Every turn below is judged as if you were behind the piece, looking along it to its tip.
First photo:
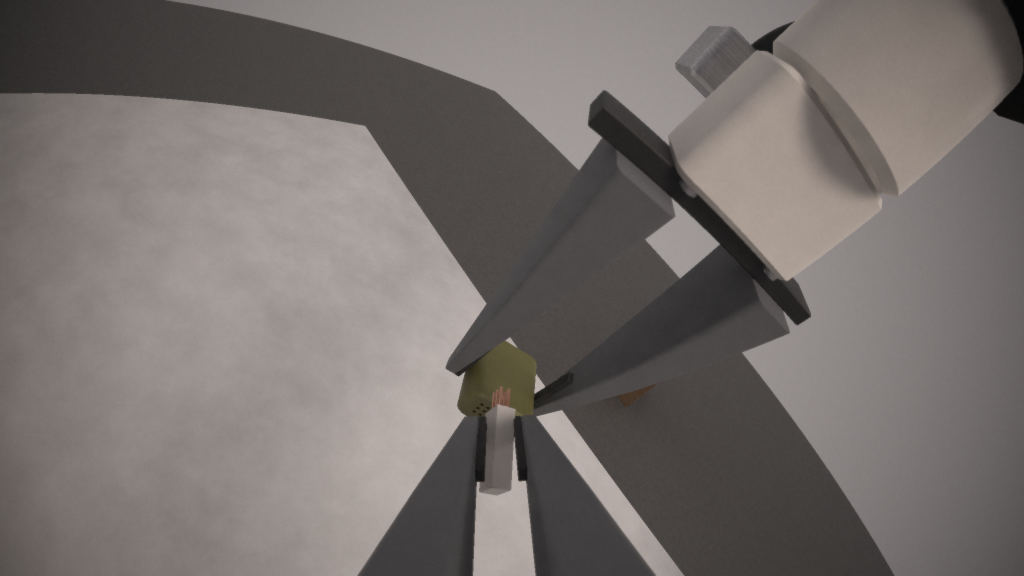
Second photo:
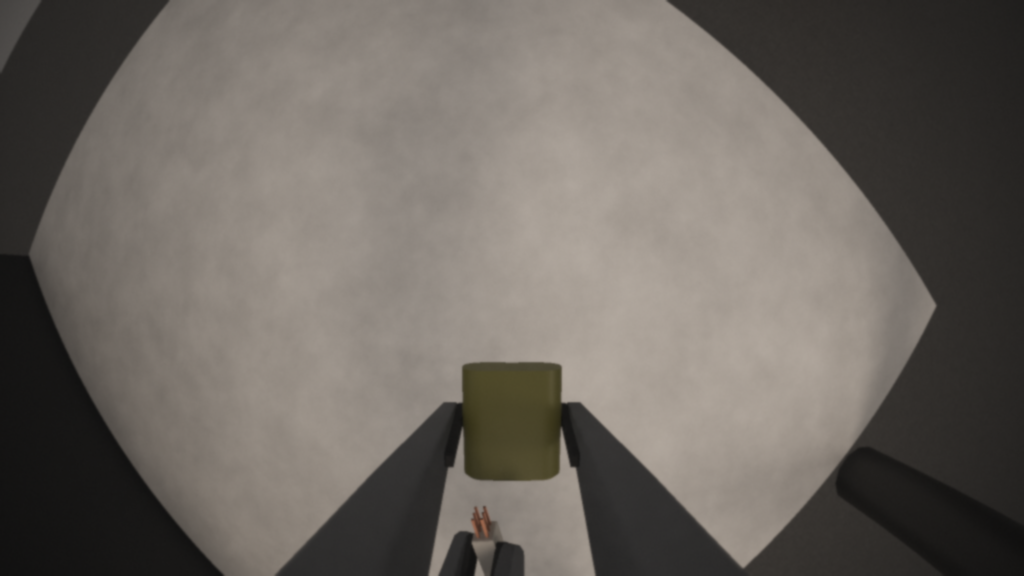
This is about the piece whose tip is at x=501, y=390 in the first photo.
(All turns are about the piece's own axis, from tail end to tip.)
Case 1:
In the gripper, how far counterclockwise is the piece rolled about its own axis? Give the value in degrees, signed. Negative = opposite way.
-28

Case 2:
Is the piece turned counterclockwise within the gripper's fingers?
no

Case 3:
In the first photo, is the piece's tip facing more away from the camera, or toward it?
away
